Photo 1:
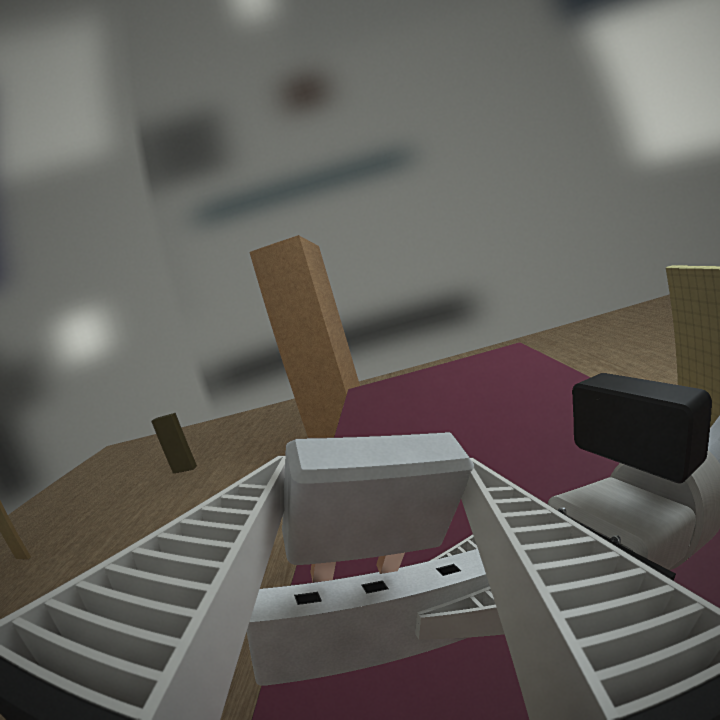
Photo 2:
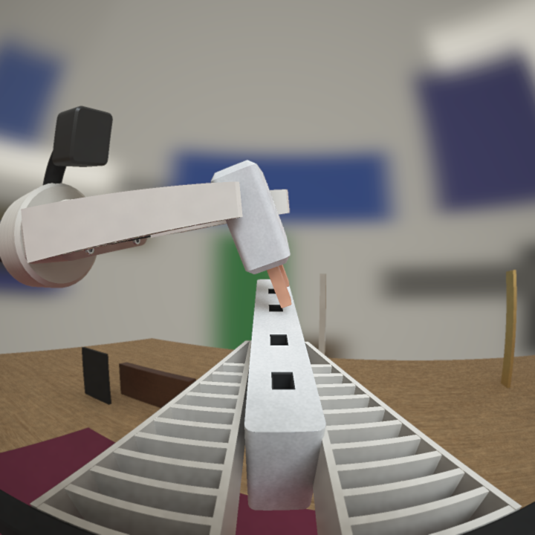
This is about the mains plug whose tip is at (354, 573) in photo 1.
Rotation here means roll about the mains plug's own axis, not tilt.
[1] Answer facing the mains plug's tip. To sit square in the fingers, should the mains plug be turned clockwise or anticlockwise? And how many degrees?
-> 17° anticlockwise

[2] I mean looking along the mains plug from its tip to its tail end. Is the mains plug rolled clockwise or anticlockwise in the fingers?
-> clockwise
